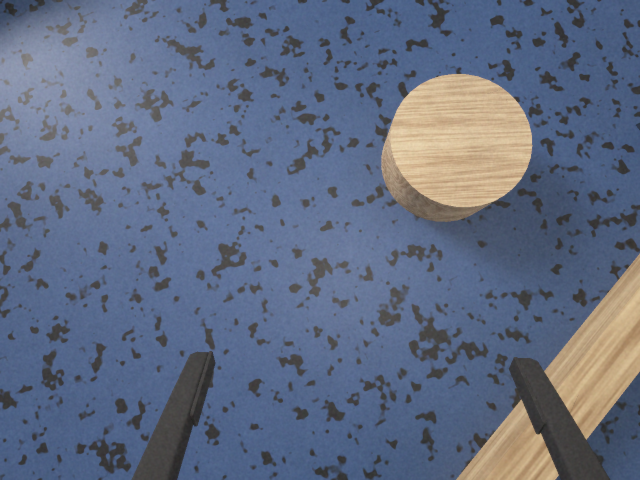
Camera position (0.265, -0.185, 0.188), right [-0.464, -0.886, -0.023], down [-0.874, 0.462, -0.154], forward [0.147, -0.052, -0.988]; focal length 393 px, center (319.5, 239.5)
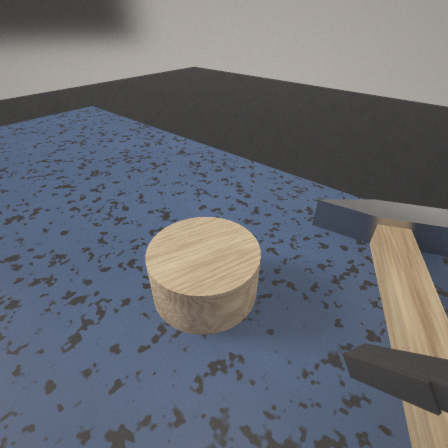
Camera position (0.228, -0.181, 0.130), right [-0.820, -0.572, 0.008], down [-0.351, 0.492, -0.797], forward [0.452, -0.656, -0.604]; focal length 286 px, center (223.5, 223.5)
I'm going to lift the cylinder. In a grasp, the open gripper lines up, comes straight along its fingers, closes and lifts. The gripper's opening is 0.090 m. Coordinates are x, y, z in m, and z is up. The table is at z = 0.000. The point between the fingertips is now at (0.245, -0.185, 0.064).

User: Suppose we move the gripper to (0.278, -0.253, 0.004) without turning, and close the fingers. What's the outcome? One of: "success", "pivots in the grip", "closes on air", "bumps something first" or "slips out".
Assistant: slips out

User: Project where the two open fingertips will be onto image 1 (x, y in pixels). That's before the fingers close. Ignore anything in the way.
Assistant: (349, 208) and (539, 210)

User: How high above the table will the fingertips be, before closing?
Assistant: 0.004 m

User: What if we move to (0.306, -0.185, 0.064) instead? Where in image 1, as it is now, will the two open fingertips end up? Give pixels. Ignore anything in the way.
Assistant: (135, 187) and (410, 189)

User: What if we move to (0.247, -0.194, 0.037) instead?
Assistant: (253, 329) and (494, 333)

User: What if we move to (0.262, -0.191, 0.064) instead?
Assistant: (208, 298) and (498, 302)

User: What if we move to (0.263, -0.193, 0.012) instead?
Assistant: (245, 294) and (448, 297)
